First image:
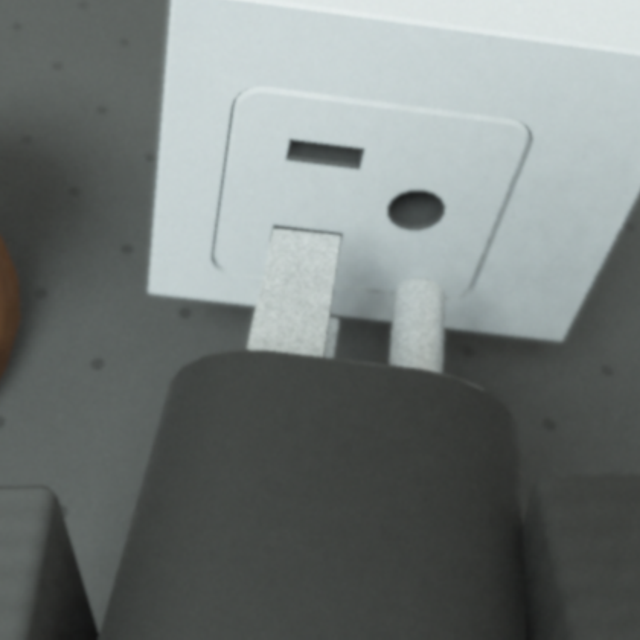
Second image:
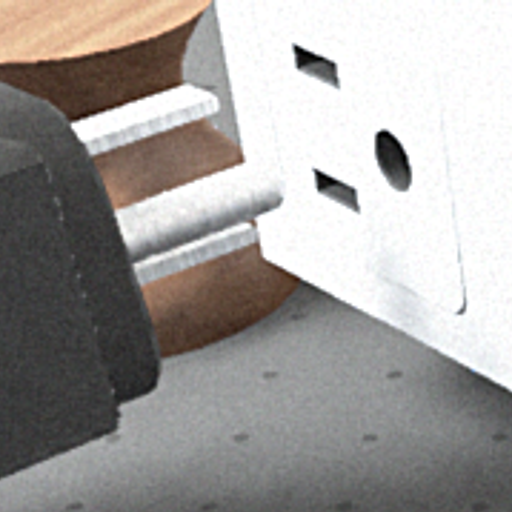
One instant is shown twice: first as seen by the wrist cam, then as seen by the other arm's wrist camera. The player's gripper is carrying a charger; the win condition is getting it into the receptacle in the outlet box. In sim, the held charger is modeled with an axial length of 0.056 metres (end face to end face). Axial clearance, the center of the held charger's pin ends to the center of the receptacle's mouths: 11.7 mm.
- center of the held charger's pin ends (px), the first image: (359, 283)
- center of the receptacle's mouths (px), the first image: (362, 203)
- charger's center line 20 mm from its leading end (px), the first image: (336, 477)
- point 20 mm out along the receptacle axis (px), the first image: (368, 359)
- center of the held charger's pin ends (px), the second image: (248, 171)
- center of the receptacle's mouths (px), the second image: (356, 144)
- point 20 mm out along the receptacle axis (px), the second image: (177, 208)
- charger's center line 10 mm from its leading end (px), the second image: (150, 207)
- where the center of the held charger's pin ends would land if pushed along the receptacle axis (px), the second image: (351, 135)
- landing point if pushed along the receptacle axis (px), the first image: (356, 198)
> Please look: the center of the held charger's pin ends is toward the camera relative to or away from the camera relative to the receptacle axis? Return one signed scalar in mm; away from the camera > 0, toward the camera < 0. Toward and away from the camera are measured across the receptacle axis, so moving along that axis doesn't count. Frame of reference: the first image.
-0.9
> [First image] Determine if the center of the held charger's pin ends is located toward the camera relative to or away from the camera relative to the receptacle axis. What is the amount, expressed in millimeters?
toward, 0.9 mm
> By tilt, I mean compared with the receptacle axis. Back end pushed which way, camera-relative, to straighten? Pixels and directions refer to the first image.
Toward the camera.
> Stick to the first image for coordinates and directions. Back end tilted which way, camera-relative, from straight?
Away from the camera.
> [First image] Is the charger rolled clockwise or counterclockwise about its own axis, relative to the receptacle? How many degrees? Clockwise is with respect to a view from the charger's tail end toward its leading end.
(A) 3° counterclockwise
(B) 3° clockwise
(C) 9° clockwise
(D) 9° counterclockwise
D
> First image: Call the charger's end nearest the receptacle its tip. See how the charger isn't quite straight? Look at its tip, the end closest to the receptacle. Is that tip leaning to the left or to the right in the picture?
Right
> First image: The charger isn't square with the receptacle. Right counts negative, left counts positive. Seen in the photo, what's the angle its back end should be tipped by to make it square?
-7°
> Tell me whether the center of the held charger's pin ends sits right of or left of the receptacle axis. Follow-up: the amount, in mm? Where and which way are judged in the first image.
left, 0.6 mm
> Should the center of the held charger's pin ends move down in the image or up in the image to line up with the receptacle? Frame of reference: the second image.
down
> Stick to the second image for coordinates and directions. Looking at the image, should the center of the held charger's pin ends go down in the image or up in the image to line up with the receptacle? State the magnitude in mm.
down, 1.0 mm
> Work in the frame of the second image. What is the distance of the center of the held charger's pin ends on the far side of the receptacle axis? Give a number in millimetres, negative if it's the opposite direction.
0.4
